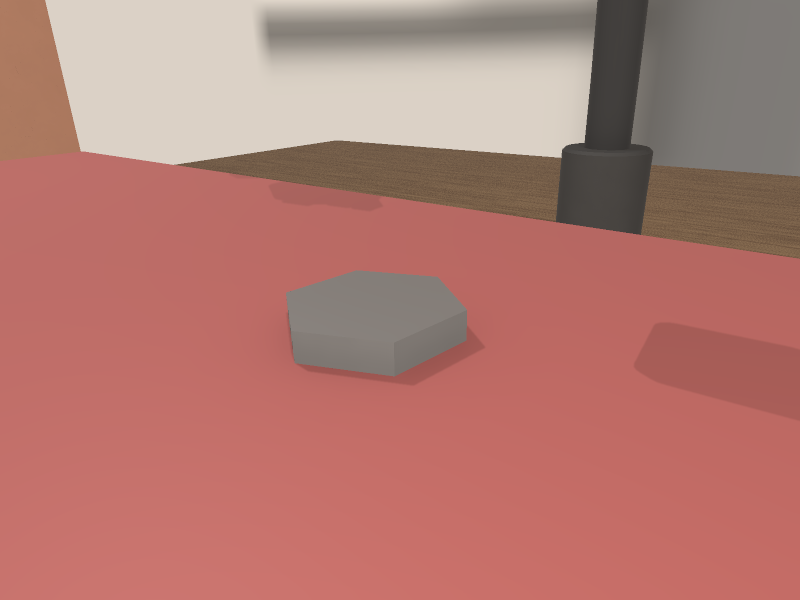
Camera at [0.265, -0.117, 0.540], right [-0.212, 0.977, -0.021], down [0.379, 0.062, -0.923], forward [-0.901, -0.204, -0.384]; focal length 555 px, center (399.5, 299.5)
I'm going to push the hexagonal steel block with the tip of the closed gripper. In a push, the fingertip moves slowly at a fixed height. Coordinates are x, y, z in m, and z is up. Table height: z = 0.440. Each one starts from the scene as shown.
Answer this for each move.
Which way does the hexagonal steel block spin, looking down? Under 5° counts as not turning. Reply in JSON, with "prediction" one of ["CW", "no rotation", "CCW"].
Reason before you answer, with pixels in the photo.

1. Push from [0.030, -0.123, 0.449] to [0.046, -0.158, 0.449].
Center of mass: [373, 315]
Path: [501, 287] to [418, 296]
Looking along the push, its line passes 0.010 m right of the center of mass.
Pushing on the right turns it counterclockwise.
Answer: {"prediction": "CCW"}

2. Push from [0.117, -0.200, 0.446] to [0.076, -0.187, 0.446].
Center of mass: [373, 315]
Path: [257, 374] to [332, 325]
Looking along the push, its line passes 0.009 m left of the center of mass.
Pushing on the left turns it clockwise.
Answer: {"prediction": "CW"}

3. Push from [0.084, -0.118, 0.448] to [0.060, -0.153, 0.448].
Center of mass: [373, 315]
Path: [510, 345] to [425, 312]
Looking along the push, its line passes 0.016 m right of the center of mass.
Pushing on the right turns it counterclockwise.
Answer: {"prediction": "CCW"}

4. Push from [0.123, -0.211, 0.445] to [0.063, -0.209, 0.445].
Center of mass: [373, 315]
Path: [218, 384] to [293, 313]
Looking along the push, its line passes 0.035 m left of the center of mass.
Pushing on the left turns it clockwise.
Answer: {"prediction": "CW"}

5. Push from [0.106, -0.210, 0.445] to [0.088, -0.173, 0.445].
Center of mass: [373, 315]
Path: [245, 358] to [360, 344]
Looking along the push, its line passes 0.022 m right of the center of mass.
Pushing on the right turns it counterclockwise.
Answer: {"prediction": "CCW"}

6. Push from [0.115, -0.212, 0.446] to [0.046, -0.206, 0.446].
Center of mass: [373, 315]
Path: [228, 370] to [313, 296]
Looking along the push, its line passes 0.034 m left of the center of mass.
Pushing on the left turns it clockwise.
Answer: {"prediction": "CW"}

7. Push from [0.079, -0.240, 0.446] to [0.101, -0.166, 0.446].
Center of mass: [373, 315]
Path: [210, 321] to [369, 361]
Looking along the push, its line passes 0.032 m right of the center of mass.
Pushing on the right turns it counterclockwise.
Answer: {"prediction": "CCW"}

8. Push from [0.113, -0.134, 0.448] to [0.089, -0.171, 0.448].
Center of mass: [373, 315]
Path: [454, 381] to [364, 338]
Looking along the push, its line passes 0.018 m left of the center of mass.
Pushing on the left turns it clockwise.
Answer: {"prediction": "CW"}
